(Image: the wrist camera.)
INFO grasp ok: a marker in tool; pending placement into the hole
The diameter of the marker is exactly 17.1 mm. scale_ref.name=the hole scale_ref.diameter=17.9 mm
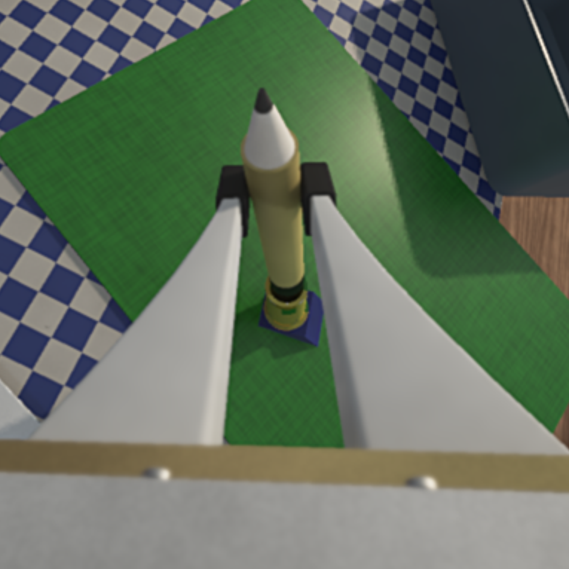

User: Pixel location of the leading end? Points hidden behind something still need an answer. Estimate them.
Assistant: x=286, y=280
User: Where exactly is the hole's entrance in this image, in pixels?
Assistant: x=286, y=286
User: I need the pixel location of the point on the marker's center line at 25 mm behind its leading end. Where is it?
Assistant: x=284, y=263
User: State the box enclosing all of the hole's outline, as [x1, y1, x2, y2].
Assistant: [269, 270, 303, 303]
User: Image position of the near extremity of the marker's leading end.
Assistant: x=286, y=294
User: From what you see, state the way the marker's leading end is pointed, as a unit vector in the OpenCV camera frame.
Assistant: [0.17, 0.46, 0.87]
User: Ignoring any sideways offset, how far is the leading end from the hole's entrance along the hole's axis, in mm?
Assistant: 10.5 mm
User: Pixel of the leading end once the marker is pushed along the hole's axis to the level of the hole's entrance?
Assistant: x=286, y=286
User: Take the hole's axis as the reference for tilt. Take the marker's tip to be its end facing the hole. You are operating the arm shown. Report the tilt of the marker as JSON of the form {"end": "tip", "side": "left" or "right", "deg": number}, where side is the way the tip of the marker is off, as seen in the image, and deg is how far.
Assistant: {"end": "tip", "side": "right", "deg": 2.7}
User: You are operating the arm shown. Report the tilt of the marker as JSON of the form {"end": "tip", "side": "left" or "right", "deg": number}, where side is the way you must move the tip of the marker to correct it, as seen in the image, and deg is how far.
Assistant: {"end": "tip", "side": "left", "deg": 2.7}
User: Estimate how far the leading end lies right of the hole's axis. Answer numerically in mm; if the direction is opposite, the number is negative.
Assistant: 0.3
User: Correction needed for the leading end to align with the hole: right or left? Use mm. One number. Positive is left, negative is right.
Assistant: 0.3
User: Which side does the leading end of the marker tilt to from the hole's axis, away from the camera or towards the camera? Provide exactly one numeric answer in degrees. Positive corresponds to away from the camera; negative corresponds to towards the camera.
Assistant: 0.8
